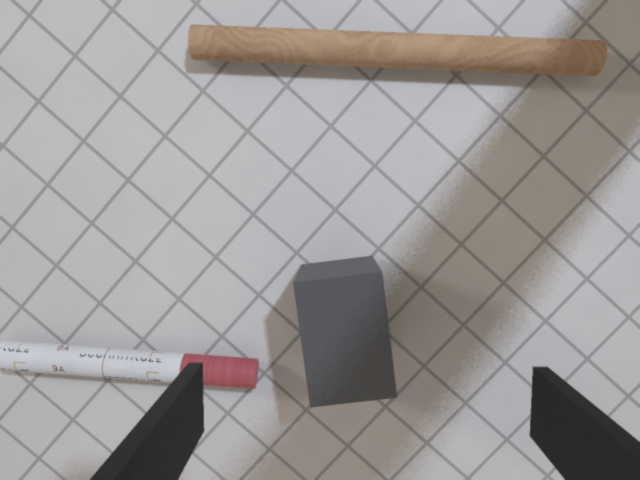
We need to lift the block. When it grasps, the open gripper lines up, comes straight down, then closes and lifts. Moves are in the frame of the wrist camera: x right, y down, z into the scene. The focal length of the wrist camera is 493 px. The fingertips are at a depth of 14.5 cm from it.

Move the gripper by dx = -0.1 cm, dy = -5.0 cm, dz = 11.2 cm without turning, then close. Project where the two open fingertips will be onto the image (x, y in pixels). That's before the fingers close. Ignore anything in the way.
(253, 233) and (437, 234)

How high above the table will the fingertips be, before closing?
1.2 cm

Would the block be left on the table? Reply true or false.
true

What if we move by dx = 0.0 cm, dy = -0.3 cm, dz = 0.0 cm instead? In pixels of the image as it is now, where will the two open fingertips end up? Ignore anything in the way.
(203, 386) and (530, 390)

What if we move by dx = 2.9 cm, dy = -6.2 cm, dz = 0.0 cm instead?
(300, 189) and (629, 190)

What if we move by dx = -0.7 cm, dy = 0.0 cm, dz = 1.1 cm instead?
(191, 385) and (494, 389)

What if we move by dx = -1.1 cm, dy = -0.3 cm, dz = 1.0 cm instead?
(176, 377) and (481, 380)
